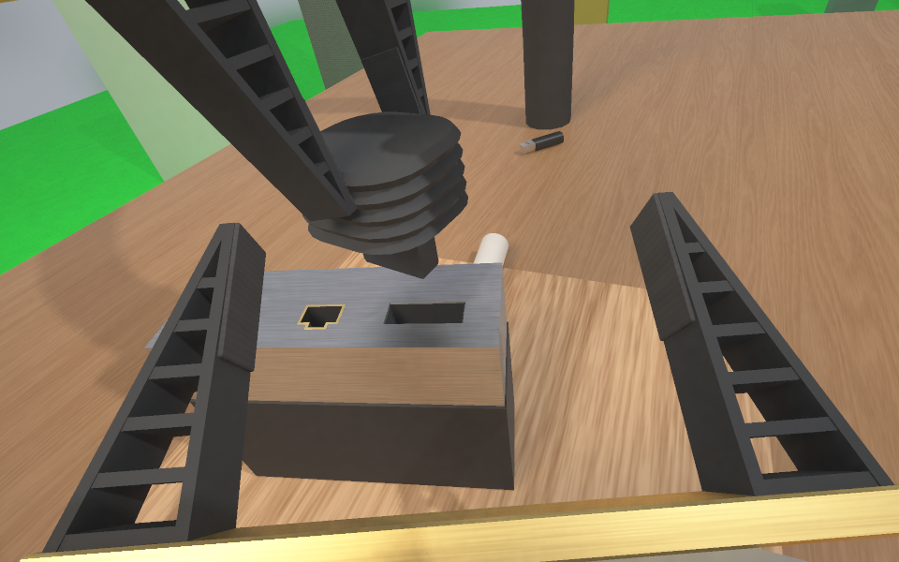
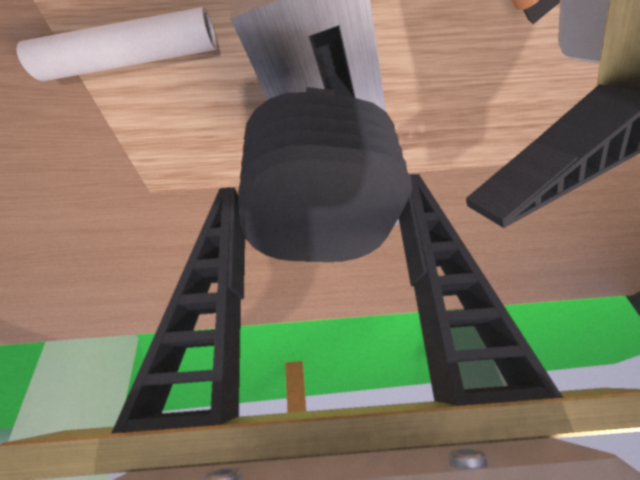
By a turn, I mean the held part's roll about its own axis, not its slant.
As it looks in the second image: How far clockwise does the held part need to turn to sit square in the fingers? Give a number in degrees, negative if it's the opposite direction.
-11

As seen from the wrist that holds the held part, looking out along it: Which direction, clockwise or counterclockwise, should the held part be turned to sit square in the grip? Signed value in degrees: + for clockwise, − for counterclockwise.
-11

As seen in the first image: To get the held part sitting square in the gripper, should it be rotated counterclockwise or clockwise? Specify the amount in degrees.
counterclockwise, 11 degrees
